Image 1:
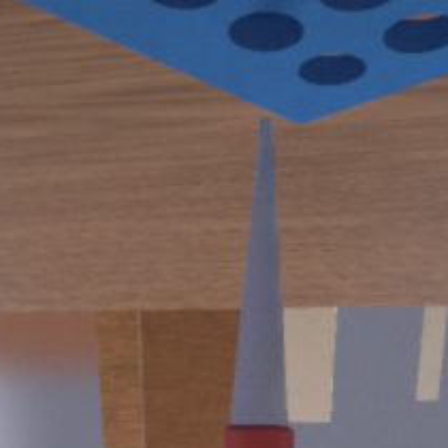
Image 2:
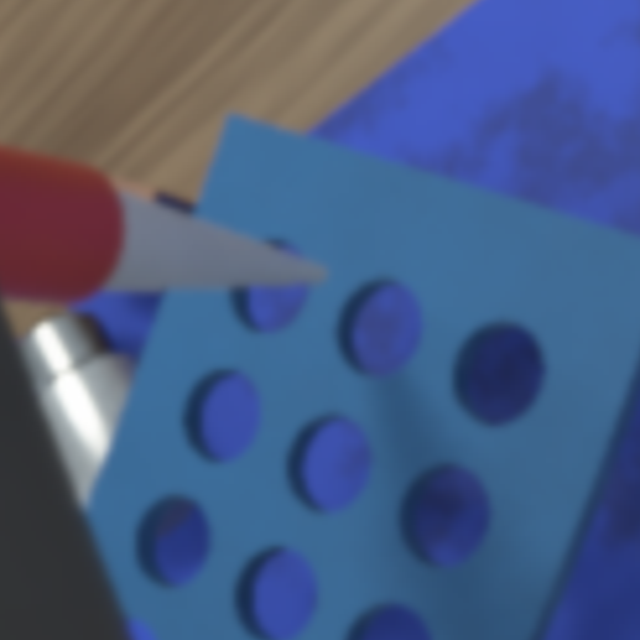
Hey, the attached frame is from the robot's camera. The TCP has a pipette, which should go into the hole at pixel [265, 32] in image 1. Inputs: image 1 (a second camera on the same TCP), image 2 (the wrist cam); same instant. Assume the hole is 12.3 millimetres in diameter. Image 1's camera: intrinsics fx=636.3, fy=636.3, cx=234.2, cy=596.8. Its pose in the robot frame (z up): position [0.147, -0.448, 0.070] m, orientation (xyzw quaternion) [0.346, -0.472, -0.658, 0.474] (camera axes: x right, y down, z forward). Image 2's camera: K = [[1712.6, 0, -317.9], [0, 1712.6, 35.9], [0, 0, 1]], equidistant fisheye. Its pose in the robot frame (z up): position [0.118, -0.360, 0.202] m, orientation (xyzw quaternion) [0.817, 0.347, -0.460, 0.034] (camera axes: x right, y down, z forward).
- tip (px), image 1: (266, 120)
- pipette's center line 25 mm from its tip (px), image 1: (262, 276)
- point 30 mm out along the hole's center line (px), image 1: (261, 244)
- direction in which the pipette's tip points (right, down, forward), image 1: [0.02, -0.98, -0.21]
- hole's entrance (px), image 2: (378, 328)
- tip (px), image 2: (319, 274)
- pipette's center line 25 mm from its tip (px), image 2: (213, 257)
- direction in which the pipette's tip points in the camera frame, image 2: [0.75, 0.18, 0.64]
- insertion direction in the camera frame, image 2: [0.77, 0.26, 0.57]
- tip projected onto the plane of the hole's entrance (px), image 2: (358, 286)
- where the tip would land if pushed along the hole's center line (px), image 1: (268, 52)
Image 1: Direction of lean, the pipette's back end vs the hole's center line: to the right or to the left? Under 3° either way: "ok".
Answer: ok
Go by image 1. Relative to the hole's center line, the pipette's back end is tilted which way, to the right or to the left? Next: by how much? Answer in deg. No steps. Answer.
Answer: 0°
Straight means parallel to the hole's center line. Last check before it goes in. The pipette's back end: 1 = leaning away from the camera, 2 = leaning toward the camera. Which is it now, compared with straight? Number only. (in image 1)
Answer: 2
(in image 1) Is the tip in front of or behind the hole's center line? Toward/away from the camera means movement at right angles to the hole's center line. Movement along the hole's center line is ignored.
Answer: behind
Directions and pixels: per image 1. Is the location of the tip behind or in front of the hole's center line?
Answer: behind
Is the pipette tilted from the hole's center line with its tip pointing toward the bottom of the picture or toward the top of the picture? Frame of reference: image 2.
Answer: up
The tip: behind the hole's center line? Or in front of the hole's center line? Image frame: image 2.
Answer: behind
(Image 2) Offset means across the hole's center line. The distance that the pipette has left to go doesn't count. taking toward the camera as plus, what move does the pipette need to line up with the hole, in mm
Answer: +5 mm
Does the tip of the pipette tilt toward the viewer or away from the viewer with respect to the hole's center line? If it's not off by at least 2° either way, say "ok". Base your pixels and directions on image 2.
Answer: away
